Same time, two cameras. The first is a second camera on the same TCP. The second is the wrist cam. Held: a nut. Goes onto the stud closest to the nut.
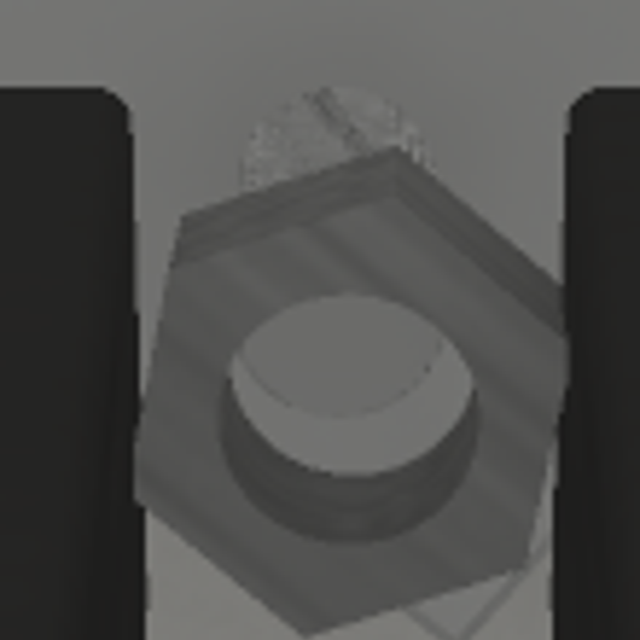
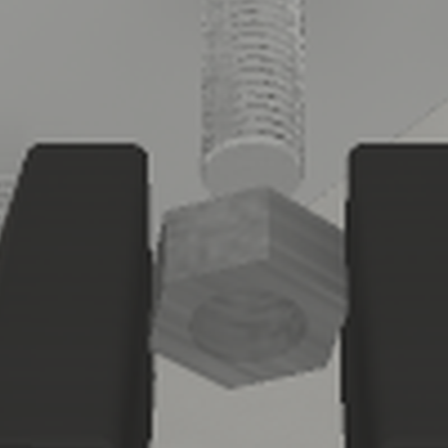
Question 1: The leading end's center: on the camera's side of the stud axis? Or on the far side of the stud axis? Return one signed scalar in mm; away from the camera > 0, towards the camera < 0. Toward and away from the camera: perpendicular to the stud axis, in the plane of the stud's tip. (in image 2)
0.4
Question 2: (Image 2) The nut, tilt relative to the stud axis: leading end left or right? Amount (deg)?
1 degree left
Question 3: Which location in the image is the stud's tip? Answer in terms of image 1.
[338, 313]
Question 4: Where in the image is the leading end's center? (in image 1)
[353, 356]
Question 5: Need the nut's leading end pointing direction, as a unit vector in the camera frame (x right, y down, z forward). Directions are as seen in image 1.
[0.02, -0.25, 0.97]
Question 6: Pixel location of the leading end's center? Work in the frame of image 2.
[245, 252]
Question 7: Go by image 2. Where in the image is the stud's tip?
[252, 176]
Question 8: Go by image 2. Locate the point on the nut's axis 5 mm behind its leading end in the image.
[247, 295]
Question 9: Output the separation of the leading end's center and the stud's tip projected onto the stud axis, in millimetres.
8.7
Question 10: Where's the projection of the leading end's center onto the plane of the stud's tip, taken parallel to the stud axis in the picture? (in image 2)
[246, 178]
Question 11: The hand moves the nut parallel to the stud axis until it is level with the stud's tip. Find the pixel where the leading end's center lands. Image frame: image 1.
[351, 304]
